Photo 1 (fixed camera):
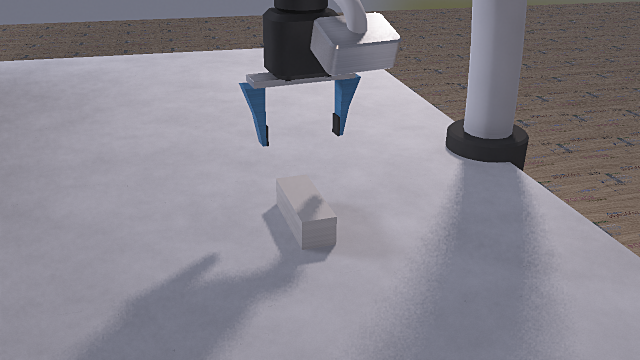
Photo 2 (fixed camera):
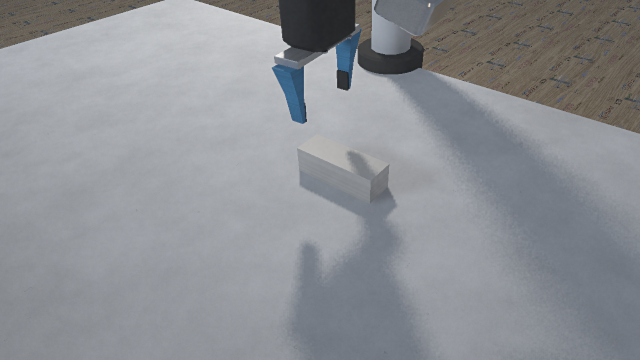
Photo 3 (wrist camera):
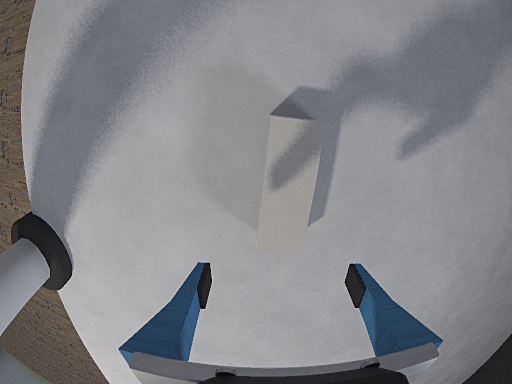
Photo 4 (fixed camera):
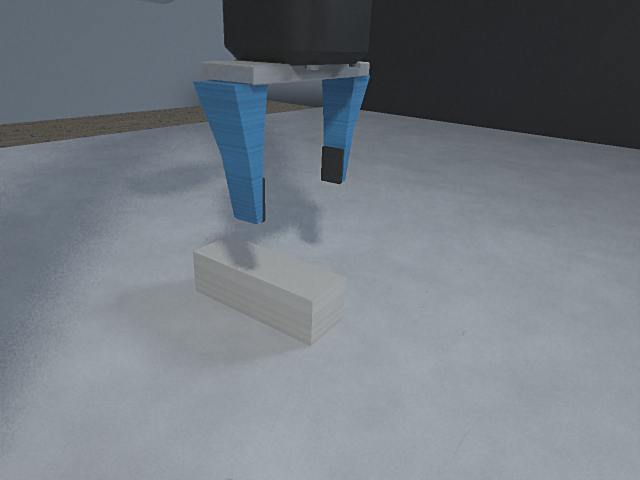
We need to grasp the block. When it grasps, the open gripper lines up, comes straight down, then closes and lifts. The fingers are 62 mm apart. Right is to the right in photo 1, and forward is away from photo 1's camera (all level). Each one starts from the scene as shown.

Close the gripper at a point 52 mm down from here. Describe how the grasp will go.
It's held firmly, and lifts cleanly.

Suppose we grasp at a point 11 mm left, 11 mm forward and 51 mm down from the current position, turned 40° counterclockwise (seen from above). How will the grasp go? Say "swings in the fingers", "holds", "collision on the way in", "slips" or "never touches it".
slips

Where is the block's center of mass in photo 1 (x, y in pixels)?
[304, 209]

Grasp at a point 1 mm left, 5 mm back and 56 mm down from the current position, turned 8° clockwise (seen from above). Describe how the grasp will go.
It's held firmly, and lifts cleanly.

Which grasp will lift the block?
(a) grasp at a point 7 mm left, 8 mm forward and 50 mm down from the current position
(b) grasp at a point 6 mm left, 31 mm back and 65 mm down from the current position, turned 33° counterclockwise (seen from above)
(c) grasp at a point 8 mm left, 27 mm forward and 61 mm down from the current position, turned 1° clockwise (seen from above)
(a)

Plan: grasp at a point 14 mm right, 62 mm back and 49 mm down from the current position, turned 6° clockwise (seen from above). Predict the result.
It's held firmly, and lifts cleanly.

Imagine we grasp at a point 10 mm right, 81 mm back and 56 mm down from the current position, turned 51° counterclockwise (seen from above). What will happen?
A finger hits the block on the way in.

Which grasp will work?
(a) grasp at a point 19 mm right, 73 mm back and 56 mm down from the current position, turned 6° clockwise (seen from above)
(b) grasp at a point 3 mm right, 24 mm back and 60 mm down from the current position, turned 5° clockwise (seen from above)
(b)

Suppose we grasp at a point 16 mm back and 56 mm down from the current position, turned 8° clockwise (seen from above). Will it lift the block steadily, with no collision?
Yes.
